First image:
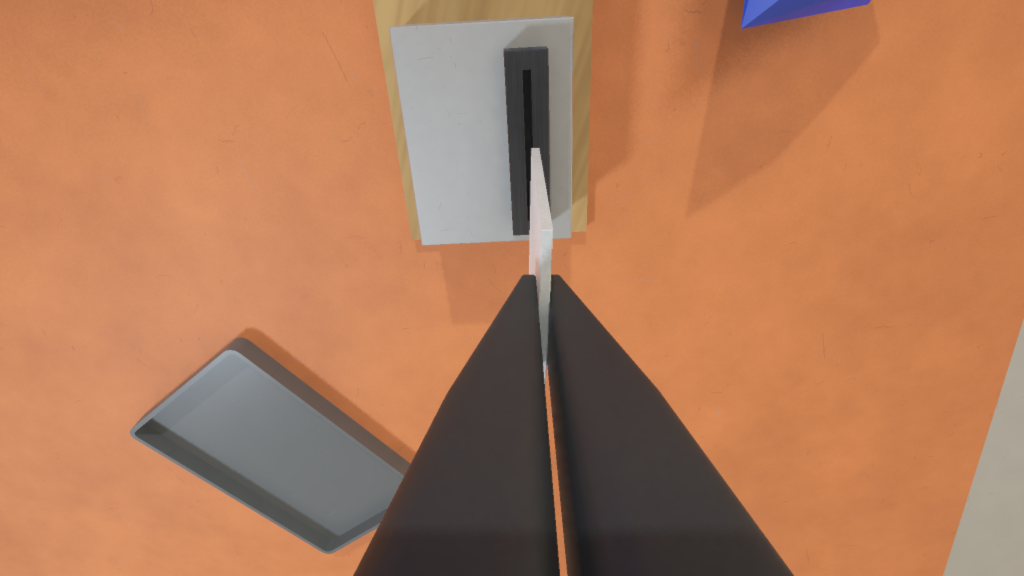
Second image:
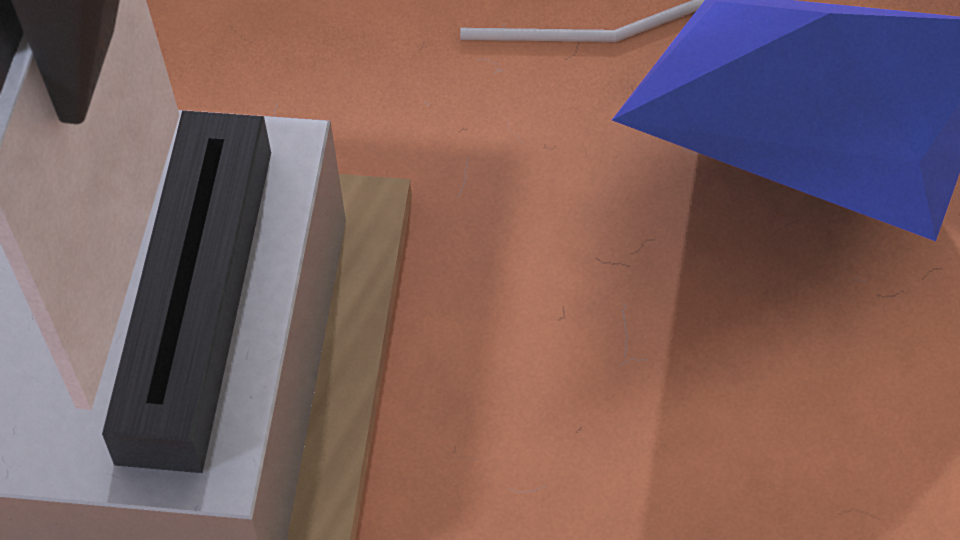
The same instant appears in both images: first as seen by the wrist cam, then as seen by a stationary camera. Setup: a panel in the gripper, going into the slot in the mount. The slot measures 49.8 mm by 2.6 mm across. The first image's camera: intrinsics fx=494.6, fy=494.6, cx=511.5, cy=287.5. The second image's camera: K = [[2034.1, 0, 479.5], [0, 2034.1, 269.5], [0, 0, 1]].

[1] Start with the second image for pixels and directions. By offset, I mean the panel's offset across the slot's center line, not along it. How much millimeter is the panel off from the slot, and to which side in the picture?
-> 7.5 mm to the left
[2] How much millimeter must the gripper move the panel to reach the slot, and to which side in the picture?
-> 7.5 mm to the right
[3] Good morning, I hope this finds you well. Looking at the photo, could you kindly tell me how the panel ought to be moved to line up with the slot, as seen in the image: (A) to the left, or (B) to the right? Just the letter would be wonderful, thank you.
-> B
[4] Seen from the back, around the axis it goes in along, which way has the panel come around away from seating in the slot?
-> Clockwise
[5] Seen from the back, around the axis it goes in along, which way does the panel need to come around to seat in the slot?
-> Counterclockwise
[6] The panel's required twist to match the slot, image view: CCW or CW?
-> CCW
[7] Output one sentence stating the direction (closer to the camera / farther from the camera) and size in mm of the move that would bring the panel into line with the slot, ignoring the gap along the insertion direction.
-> Move it 15.0 mm farther from the camera.
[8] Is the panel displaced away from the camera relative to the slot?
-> No
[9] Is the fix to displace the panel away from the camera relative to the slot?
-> Yes
